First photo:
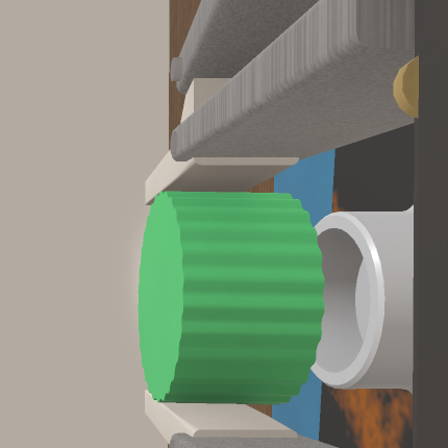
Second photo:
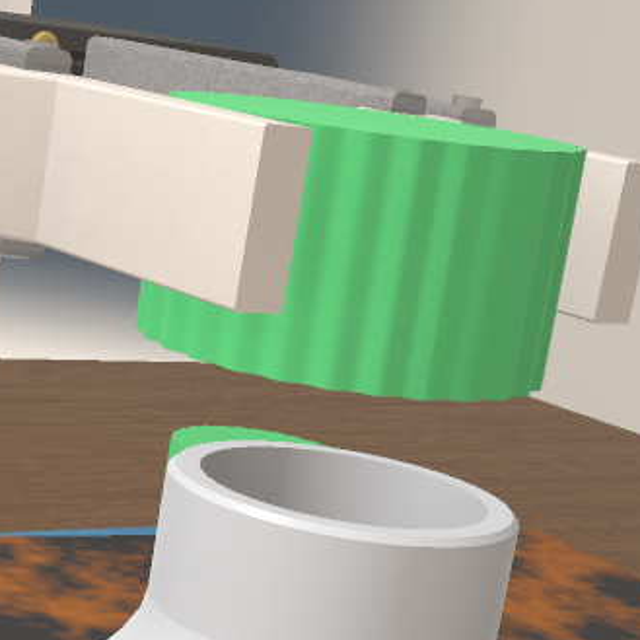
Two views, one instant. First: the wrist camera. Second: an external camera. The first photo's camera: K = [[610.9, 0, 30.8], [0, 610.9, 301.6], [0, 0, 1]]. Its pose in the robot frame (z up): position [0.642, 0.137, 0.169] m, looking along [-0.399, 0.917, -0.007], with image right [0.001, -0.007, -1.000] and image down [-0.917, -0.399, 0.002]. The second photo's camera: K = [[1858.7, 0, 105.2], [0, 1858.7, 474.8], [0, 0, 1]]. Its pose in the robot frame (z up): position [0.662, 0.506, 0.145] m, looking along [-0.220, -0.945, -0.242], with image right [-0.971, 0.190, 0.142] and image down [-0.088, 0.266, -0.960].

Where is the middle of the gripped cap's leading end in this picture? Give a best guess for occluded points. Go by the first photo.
(274, 298)
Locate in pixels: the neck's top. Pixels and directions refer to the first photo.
(329, 300)
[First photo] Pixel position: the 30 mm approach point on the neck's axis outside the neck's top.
(215, 300)
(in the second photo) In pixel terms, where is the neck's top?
(343, 485)
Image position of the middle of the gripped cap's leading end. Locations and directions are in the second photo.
(337, 351)
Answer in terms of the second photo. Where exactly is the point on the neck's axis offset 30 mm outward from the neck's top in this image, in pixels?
(384, 257)
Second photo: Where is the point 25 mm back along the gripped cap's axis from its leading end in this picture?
(368, 158)
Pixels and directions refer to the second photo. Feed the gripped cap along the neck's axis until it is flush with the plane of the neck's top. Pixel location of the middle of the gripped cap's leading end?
(315, 474)
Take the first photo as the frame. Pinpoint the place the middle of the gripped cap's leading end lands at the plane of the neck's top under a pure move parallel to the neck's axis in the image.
(339, 298)
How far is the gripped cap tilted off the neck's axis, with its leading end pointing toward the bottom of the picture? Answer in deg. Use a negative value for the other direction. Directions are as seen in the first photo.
1
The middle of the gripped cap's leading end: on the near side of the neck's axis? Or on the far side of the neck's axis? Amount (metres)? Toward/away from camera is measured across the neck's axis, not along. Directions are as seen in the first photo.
Near side, 0.0051 m
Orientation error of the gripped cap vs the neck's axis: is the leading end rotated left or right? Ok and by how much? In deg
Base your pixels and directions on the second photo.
Right, 1 degree
